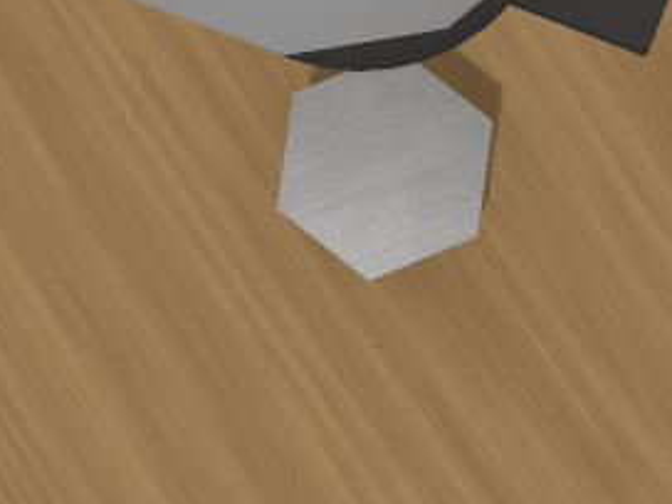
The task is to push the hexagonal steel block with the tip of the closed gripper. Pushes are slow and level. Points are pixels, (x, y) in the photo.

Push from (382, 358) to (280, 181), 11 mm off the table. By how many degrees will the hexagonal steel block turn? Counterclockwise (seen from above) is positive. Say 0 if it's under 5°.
-55
